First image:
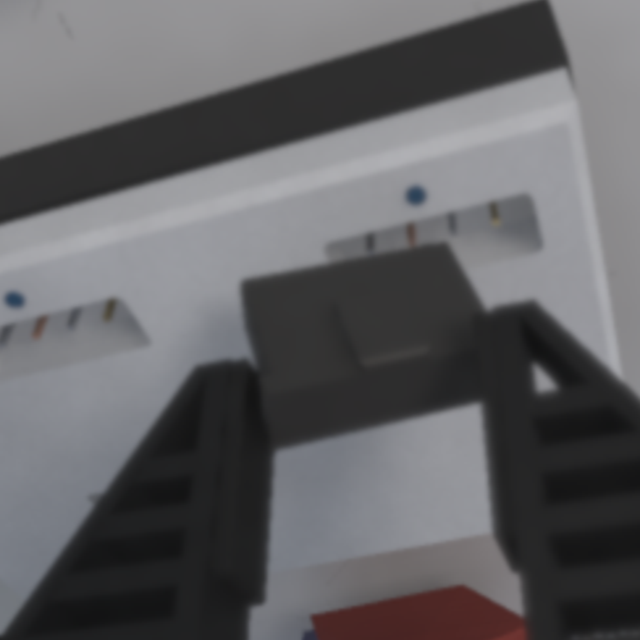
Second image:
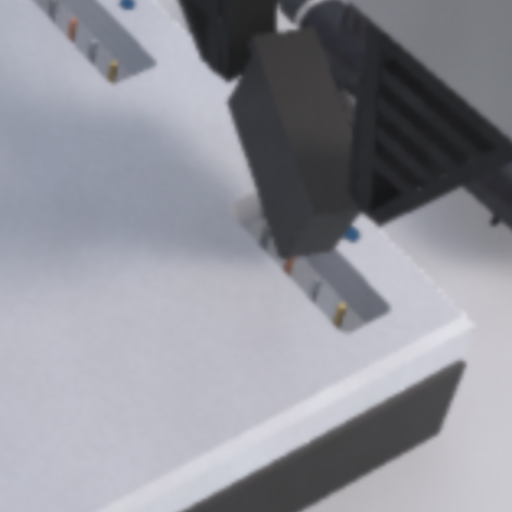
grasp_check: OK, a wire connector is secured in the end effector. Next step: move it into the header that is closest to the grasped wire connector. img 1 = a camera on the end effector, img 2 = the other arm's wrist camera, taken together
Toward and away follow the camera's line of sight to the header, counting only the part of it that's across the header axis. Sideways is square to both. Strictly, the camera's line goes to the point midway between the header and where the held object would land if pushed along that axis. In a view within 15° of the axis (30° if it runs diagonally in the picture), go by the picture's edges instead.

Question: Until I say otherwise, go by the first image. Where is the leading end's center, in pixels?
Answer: (346, 285)
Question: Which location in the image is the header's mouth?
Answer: (433, 247)
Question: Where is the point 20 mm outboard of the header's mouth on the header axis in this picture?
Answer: (447, 402)
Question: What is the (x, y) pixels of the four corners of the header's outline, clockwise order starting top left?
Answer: (320, 244), (531, 190), (545, 251), (345, 299)
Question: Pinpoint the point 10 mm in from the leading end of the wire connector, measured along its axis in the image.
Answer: (378, 360)
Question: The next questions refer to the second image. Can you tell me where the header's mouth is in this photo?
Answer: (307, 257)
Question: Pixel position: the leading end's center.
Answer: (279, 174)
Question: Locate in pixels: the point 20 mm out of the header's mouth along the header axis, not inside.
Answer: (345, 133)
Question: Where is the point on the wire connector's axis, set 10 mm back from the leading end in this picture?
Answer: (303, 135)
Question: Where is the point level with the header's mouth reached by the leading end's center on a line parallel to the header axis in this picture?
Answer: (271, 201)
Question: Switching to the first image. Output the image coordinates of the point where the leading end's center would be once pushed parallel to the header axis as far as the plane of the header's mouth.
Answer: (346, 254)
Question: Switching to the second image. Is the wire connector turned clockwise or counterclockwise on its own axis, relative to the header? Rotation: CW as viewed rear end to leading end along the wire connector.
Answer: Clockwise
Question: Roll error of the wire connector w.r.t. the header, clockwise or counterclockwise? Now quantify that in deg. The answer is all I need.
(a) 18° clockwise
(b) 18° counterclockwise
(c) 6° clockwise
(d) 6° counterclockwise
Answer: a
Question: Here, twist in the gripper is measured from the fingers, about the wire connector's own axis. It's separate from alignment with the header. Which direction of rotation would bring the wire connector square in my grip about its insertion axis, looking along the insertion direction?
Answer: Counterclockwise
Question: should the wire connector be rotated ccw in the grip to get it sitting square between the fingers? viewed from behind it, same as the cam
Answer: yes
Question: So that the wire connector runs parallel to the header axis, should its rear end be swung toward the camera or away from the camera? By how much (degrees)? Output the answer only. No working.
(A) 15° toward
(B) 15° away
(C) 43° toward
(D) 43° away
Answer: B
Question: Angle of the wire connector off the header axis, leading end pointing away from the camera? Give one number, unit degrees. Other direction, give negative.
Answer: 15
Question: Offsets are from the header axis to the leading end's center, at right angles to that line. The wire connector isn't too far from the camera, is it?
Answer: Yes, it is.
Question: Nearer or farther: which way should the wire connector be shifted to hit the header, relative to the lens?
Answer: Nearer
